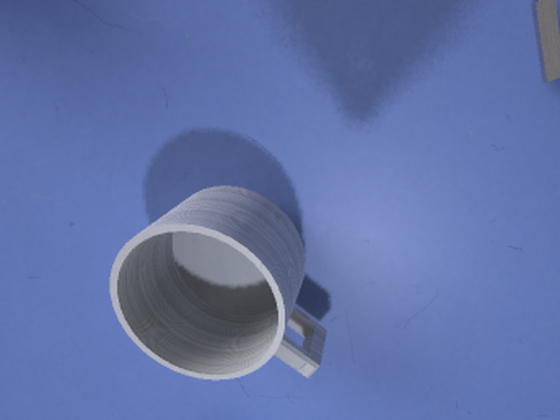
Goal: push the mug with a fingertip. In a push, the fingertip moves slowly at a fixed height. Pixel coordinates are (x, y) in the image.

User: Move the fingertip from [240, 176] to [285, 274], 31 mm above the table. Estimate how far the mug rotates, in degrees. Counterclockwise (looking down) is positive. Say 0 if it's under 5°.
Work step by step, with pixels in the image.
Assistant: In the image, it goes mostly down.
The center of mass is at [232, 281].
The push's line passes right of the center of mass.
Pushing down, right of the center of mass, turns it clockwise.
Answer: -26
